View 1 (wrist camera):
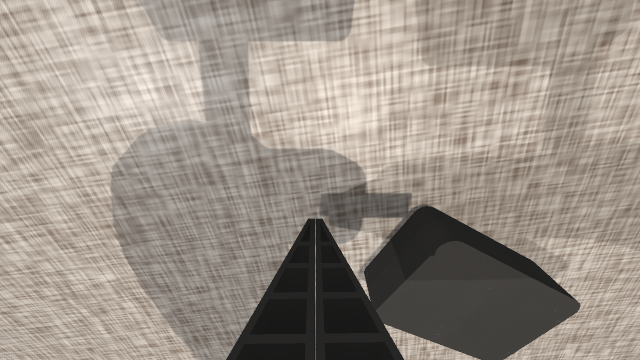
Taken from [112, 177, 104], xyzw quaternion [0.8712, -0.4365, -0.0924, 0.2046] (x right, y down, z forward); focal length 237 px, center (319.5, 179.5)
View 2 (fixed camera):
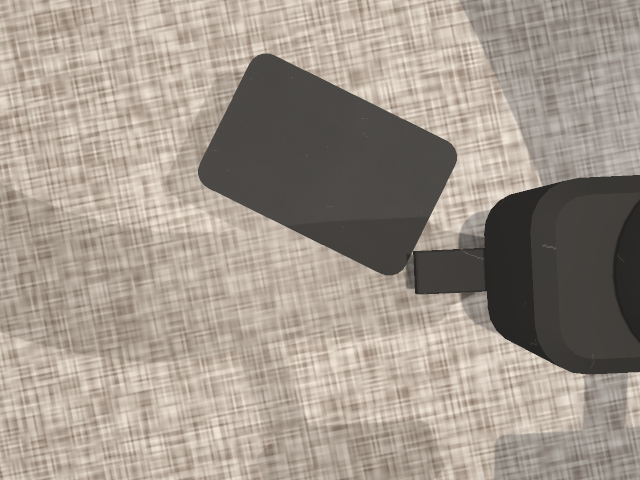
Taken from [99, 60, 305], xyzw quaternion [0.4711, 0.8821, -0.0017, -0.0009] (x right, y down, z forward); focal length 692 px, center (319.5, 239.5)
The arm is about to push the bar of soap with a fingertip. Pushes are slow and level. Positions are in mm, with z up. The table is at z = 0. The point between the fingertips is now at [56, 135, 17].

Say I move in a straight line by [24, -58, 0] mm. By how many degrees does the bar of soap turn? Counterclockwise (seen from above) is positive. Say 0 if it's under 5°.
-8

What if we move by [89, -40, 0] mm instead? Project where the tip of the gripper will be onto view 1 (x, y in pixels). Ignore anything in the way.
[539, 131]

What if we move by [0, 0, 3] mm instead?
[315, 237]

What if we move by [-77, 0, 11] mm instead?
[228, 341]
